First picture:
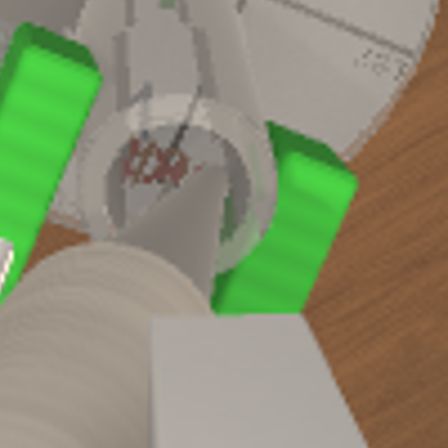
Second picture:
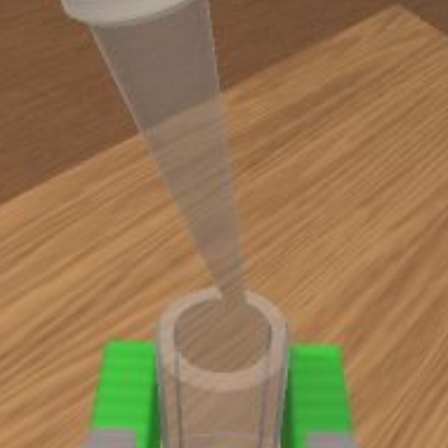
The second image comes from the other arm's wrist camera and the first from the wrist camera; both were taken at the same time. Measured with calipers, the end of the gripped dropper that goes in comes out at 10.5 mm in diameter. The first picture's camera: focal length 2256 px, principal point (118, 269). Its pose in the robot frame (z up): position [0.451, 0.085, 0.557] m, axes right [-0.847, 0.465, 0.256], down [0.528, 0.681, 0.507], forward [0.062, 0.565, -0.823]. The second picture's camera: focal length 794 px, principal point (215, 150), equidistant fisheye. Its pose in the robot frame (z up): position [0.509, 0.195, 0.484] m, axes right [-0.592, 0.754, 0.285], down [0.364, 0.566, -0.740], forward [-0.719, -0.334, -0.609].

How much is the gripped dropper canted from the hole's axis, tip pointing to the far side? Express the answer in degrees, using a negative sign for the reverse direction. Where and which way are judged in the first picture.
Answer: 7

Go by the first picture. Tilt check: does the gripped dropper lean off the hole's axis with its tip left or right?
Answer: right

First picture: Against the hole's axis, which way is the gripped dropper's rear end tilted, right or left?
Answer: left

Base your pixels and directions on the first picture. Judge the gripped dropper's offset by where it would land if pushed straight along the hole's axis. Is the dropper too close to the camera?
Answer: Yes.

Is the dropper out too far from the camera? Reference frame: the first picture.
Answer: No

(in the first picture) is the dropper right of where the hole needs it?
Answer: yes

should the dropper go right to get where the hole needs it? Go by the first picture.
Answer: no
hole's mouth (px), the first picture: (177, 192)
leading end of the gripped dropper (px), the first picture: (213, 176)
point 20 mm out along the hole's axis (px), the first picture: (190, 298)
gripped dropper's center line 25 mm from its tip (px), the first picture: (153, 278)
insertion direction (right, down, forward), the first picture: [-0.02, -0.38, 0.92]
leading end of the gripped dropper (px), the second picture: (238, 306)
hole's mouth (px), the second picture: (222, 333)
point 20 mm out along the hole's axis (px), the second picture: (225, 192)
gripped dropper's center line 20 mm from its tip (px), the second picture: (195, 166)
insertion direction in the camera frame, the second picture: [-0.01, 0.81, 0.59]
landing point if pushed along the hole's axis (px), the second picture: (237, 316)
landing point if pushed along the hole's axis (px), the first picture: (212, 169)
